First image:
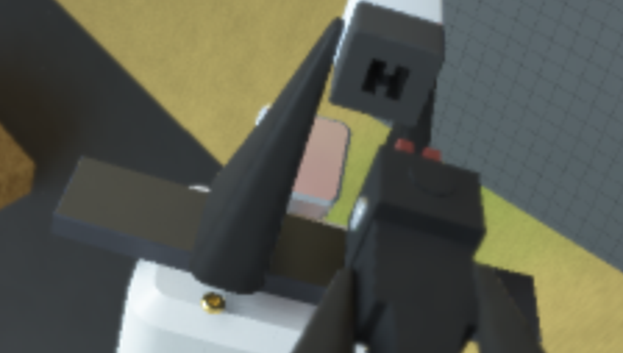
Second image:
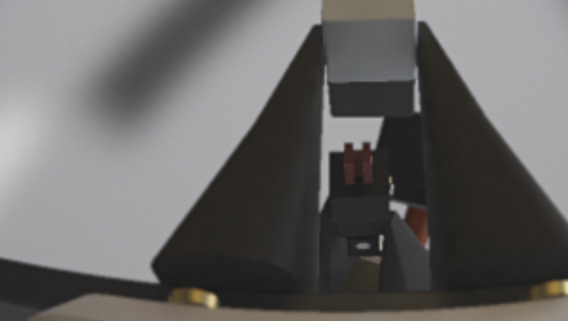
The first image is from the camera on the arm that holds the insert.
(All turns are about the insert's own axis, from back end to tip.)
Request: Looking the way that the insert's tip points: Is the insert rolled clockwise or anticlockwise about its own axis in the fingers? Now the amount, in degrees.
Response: 22.6 degrees clockwise
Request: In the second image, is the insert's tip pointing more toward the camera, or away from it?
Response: Toward
